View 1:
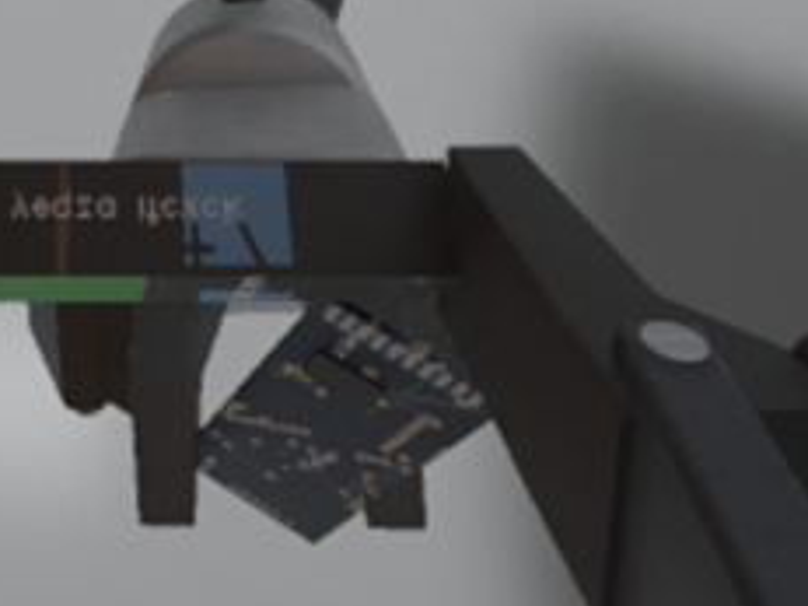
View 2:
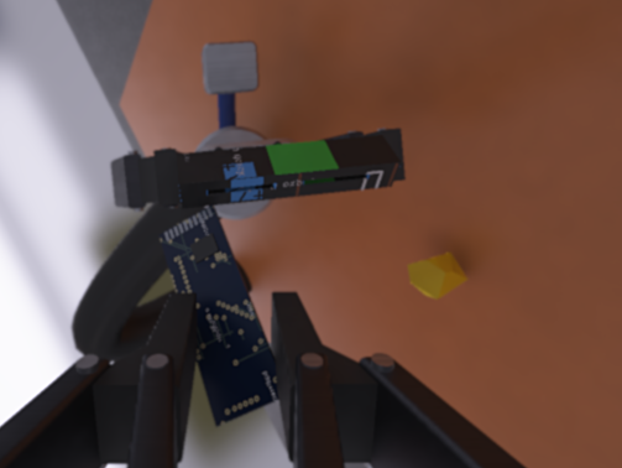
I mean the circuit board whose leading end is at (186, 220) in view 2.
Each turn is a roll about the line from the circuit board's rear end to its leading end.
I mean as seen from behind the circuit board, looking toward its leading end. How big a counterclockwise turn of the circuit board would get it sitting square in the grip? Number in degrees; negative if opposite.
-25
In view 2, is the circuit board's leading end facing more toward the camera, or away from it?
away
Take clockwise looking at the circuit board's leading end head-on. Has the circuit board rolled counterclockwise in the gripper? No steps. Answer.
no
